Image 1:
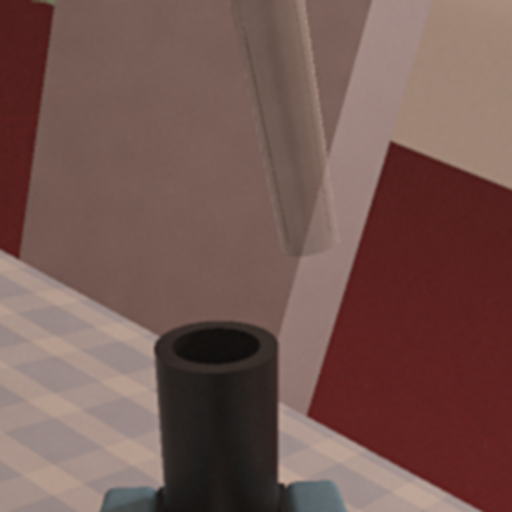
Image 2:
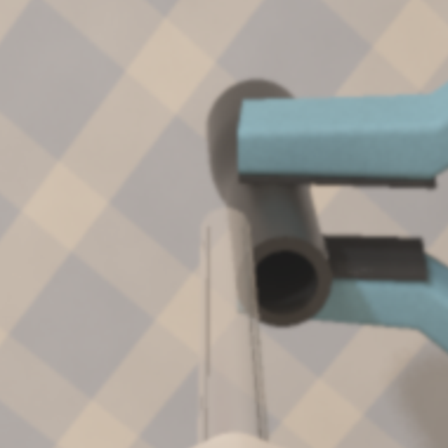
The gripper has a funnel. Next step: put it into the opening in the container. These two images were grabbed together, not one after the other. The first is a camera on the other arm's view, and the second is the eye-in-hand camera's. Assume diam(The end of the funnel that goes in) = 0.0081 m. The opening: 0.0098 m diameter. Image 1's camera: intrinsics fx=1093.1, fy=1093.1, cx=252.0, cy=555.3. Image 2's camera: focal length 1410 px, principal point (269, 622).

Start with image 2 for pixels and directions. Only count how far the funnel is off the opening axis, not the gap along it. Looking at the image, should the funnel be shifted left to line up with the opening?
No

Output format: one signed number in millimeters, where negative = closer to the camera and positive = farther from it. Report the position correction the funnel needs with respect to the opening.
12.3

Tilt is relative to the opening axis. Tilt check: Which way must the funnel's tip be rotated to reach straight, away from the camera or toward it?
The tip must be rotated 10.5° away from the camera.

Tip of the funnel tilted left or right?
Right

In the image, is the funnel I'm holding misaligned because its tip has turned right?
Yes

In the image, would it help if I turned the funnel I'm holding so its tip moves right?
No
